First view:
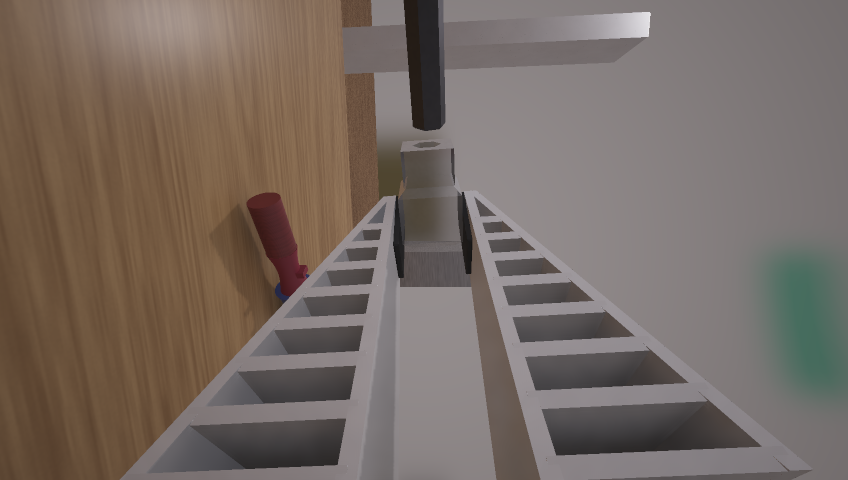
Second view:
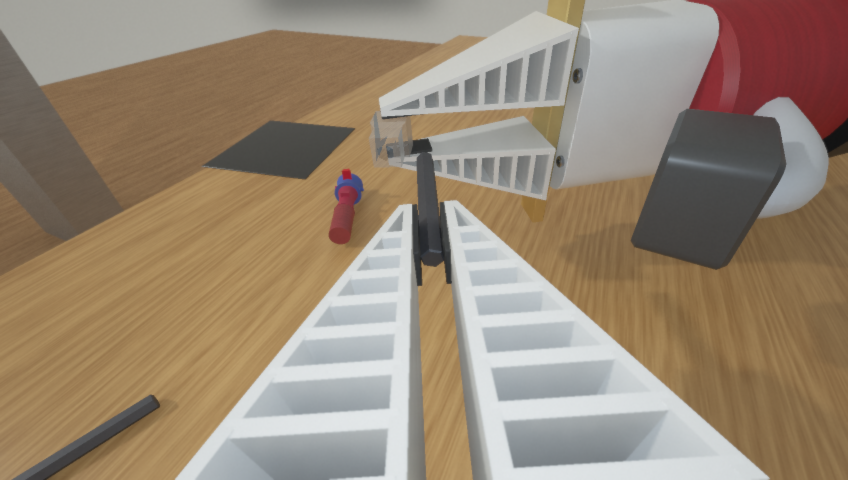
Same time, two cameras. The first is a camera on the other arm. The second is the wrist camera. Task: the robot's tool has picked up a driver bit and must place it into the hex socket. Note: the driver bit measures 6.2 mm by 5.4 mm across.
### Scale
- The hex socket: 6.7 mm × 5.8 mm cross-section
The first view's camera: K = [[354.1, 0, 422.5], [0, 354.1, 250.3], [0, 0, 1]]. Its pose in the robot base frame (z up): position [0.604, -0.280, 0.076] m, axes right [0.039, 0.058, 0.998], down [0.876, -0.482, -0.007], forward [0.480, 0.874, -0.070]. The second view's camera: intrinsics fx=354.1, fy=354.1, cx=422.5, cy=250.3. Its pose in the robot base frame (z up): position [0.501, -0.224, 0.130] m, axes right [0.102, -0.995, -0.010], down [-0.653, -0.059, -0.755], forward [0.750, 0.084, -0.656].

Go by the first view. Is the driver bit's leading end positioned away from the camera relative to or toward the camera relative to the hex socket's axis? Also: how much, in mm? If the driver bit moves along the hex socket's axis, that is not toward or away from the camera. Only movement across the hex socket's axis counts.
toward, 15.3 mm
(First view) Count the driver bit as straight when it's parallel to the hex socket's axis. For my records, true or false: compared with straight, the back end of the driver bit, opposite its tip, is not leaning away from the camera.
True
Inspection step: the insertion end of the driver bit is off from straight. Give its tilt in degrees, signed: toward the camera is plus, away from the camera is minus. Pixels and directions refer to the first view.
-8°
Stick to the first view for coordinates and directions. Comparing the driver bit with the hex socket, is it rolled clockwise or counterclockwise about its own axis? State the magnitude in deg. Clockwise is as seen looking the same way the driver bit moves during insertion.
counterclockwise, 12 degrees
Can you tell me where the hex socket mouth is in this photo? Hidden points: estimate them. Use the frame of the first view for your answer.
[426, 144]
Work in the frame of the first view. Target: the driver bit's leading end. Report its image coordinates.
[429, 126]
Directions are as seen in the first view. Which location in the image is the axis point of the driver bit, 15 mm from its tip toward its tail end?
[425, 30]
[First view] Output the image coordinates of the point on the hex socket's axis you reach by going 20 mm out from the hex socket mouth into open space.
[420, 44]
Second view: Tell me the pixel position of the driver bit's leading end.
[424, 159]
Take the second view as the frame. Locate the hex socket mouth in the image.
[385, 153]
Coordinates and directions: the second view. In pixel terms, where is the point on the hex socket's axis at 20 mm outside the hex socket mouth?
[374, 181]
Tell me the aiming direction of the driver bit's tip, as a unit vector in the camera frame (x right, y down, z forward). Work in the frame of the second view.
[-0.03, -0.66, 0.75]
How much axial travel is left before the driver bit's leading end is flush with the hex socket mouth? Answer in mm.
6.5 mm
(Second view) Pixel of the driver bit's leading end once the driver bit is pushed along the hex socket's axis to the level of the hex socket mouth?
[426, 150]
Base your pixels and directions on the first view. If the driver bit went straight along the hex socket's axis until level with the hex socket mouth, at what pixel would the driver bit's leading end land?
[431, 161]
